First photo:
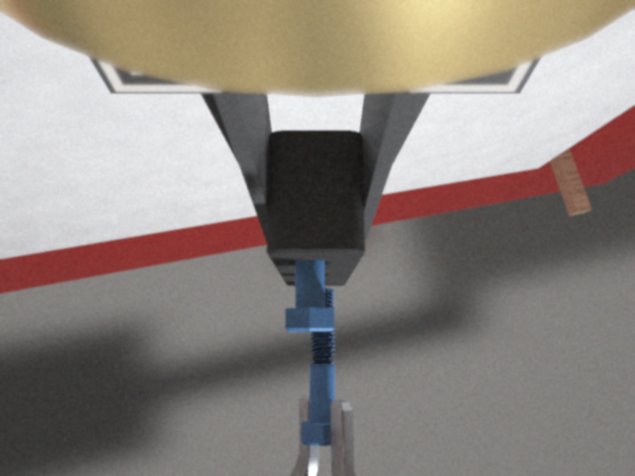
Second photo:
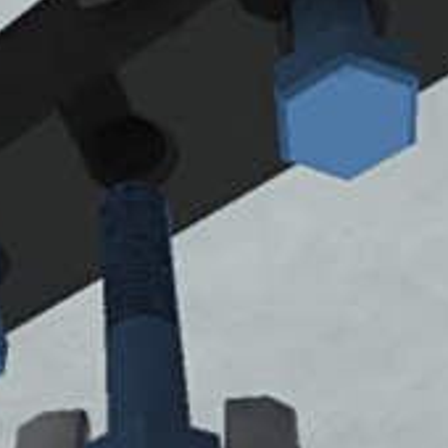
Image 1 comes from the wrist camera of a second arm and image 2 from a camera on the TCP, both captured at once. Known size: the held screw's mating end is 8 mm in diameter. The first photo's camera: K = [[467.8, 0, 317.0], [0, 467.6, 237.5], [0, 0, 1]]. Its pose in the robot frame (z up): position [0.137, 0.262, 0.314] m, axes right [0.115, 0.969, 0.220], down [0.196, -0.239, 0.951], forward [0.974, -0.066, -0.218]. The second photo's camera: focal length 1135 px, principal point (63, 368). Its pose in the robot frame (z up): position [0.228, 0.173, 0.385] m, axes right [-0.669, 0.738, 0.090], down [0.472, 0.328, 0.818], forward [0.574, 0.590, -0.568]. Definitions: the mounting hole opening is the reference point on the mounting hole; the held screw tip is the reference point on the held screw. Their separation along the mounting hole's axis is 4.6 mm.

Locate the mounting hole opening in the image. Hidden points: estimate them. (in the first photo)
(311, 275)

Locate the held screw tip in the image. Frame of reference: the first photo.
(322, 289)

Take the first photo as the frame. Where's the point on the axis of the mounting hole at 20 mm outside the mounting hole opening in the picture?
(310, 338)

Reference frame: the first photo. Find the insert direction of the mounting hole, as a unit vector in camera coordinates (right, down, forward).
[0.00, -0.98, 0.20]

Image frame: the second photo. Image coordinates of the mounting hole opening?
(129, 154)

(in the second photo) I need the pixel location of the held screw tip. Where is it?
(134, 208)

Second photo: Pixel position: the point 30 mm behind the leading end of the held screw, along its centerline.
(146, 389)

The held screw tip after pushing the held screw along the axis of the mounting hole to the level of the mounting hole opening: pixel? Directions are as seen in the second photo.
(135, 183)

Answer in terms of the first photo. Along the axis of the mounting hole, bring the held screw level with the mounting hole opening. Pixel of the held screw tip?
(322, 275)

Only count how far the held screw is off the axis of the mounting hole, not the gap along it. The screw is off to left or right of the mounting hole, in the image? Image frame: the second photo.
Right

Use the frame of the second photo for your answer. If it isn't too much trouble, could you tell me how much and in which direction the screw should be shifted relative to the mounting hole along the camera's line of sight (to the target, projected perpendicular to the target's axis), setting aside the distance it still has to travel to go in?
4.1 mm toward the camera

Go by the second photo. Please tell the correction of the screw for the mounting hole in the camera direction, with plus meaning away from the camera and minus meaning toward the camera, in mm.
-4.1 mm

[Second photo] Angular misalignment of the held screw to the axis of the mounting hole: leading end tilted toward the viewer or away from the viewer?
away

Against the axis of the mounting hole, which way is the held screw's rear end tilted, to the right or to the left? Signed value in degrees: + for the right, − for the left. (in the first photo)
0

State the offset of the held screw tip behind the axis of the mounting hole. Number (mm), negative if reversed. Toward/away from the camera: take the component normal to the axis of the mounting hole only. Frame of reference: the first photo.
+2.0

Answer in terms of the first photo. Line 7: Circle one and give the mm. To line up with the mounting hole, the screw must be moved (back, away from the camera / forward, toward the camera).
Forward, toward the camera, 2.0 mm

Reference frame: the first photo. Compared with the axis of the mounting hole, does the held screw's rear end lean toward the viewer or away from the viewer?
toward

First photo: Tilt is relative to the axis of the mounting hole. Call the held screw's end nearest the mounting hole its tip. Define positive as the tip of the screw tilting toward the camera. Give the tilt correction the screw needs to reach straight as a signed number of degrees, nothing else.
6
